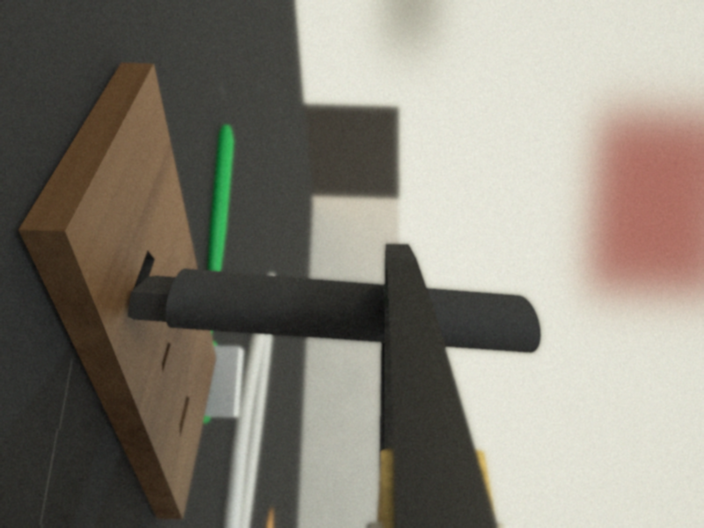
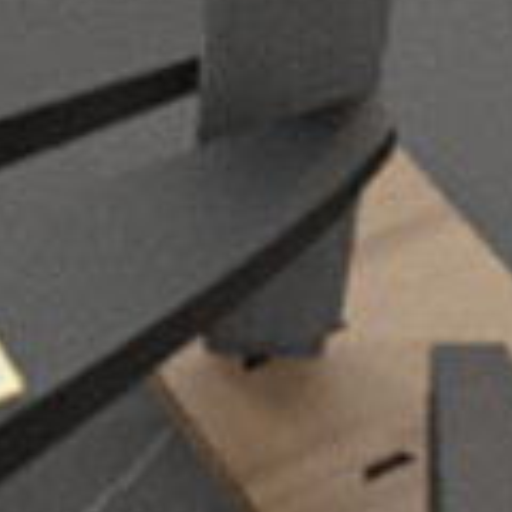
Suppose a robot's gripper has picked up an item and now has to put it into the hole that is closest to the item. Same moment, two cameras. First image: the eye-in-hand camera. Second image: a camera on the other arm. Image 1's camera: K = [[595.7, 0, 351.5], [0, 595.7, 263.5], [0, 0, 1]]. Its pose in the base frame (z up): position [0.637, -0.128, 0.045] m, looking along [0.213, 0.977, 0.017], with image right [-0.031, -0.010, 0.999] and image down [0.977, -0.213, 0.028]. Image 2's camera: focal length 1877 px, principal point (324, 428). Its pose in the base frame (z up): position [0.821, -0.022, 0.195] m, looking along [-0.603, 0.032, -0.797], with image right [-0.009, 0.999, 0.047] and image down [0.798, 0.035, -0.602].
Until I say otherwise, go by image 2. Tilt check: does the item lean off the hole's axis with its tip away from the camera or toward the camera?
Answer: Away
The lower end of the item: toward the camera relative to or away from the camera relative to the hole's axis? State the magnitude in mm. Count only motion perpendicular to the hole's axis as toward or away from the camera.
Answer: Toward, 2 mm
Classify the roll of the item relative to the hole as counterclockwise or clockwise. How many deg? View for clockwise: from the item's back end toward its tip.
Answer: Clockwise, 31°
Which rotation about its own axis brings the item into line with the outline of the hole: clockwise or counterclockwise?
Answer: Counterclockwise
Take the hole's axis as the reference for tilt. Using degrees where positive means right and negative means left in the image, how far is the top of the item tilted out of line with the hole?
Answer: 2°
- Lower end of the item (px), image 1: (139, 294)
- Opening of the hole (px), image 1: (142, 280)
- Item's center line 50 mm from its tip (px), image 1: (408, 314)
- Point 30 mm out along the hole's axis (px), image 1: (301, 284)
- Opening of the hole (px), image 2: (289, 337)
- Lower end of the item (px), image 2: (262, 344)
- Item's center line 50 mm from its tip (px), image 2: (291, 70)
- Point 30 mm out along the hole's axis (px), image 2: (297, 173)
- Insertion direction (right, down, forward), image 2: [-0.05, 0.60, 0.80]
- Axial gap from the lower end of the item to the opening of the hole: 1 mm
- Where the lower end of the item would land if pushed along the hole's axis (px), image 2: (262, 347)
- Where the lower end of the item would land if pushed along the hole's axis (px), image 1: (136, 294)
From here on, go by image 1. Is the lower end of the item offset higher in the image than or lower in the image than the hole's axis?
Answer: Lower
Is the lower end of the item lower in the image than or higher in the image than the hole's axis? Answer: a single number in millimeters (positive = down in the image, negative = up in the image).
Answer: 3
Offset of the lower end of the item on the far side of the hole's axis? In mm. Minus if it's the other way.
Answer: -3
